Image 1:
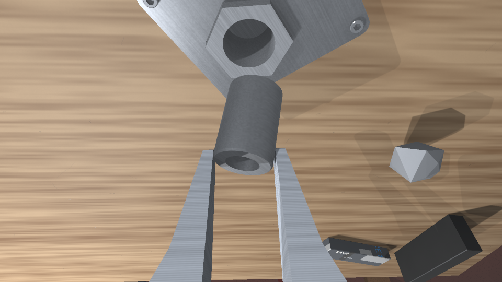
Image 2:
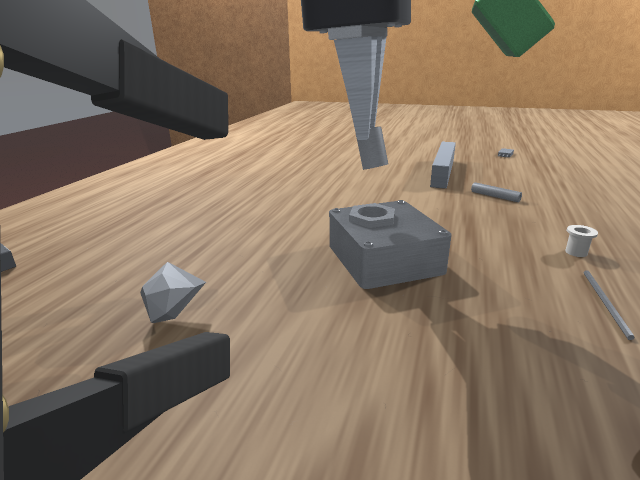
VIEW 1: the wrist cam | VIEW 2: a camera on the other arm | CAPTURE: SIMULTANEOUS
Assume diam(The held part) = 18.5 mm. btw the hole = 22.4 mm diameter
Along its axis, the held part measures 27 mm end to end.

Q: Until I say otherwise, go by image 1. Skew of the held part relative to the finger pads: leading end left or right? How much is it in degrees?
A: 11 degrees right
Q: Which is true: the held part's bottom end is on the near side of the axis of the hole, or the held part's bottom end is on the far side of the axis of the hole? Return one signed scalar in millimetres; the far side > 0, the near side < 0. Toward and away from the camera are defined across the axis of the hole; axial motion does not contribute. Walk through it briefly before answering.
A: Image 1: leading end at [255, 92], hole at [249, 44]
Image 2: leading end at [375, 166], hole at [372, 211]
Let g be the gap along the axis, d the offset away from image 1's camera, and s the offset to the right in image 1
s ≈ 1.4 mm
In image 1 it looks 15.9 mm out along the axis: 0.48 g + 0.88 d - 0.01 s = 15.9
In image 2 it looks 32.0 mm out along the axis: 0.93 g + 0.04 d - 0.37 s = 32.0
Solving: g = 35.0 mm, d = -1.0 mm
Final answer: -1.0
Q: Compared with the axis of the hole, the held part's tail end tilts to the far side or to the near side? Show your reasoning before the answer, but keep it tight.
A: Leading end at [255, 92]
20 mm back along its center line: [246, 143]
If it were straight, that would be at [258, 133]
The difference has a component of 11.7 px to the far side
At about 2.27 px/mm, that's 11.7 / 2.27 = 5.2 mm
Its tail end leans asin(5.2 / 20) = 15° that way, so its leading end points to the near side
Final answer: Far side
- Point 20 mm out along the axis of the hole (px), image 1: [250, 71]
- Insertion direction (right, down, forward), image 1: [-0.03, -0.72, 0.69]
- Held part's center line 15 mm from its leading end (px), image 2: [371, 146]
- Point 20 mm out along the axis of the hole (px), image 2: [373, 186]
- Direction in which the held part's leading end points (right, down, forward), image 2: [0.22, 0.96, 0.18]
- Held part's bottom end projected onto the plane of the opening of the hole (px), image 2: [373, 212]
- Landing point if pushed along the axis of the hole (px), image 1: [252, 42]
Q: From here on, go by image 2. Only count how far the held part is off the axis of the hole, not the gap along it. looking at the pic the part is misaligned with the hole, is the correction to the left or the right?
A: to the left
